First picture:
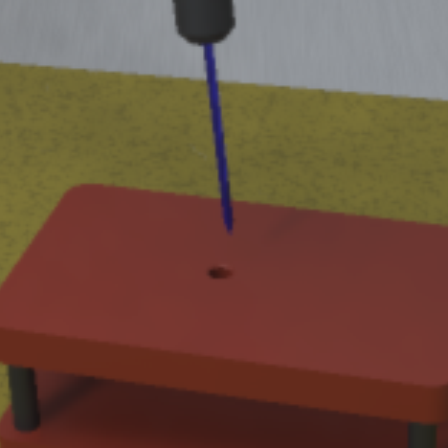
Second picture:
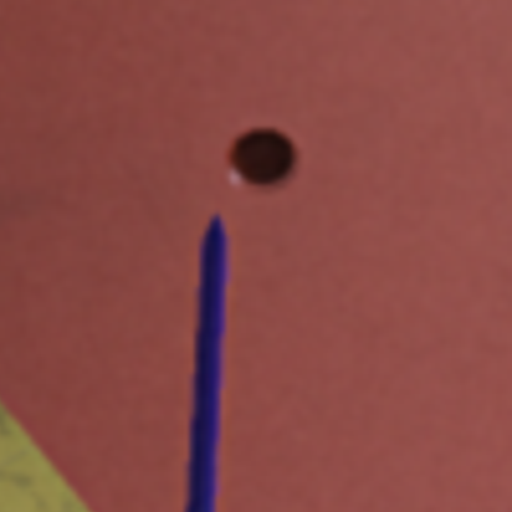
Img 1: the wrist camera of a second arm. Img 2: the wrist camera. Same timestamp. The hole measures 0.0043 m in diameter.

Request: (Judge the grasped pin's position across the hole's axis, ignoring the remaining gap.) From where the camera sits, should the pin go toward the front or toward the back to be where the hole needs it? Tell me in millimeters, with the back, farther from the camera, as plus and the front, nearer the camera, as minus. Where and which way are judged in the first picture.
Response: -3 mm
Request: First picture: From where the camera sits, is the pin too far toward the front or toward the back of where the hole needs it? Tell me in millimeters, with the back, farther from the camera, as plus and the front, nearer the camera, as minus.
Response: +3 mm
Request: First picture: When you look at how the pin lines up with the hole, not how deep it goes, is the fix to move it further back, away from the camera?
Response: No
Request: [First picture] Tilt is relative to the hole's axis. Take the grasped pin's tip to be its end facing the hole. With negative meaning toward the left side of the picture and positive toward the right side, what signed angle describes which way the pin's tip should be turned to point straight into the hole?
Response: -5°
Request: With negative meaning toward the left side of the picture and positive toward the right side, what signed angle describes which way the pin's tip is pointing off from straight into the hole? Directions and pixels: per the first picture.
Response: +5°
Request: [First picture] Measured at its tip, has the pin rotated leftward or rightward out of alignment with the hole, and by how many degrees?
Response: Rightward, 5°
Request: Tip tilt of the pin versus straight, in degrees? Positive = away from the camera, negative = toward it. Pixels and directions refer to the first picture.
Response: -11°
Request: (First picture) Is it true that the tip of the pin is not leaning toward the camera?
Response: No
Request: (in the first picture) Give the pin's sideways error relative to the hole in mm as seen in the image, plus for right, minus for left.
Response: +2 mm
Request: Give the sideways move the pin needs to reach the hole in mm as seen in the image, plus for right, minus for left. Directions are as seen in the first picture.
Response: -2 mm
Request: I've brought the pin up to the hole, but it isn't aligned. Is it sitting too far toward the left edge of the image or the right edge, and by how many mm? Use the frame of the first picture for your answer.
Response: The right edge, 2 mm
